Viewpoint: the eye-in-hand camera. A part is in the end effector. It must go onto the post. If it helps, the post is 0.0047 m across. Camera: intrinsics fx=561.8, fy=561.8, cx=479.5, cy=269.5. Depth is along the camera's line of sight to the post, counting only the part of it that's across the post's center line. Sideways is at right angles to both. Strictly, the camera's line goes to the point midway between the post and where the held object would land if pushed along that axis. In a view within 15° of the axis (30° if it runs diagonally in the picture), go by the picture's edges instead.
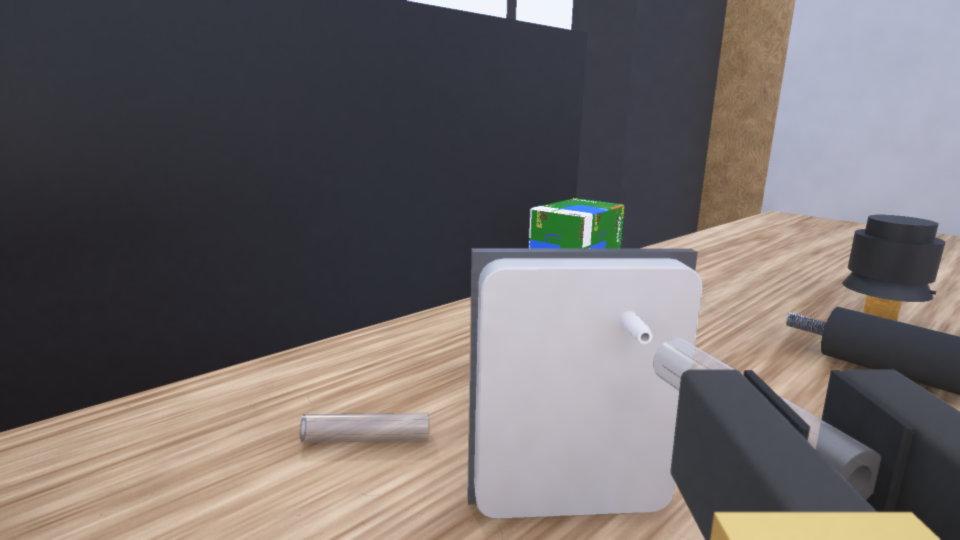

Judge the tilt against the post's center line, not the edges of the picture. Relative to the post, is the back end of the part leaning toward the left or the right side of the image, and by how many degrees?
Toward the right side, 10 degrees
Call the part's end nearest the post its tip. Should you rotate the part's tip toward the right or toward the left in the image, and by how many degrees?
Toward the right, 10°
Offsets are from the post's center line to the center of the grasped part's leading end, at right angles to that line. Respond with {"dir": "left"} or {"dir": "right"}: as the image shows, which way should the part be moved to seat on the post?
{"dir": "left"}
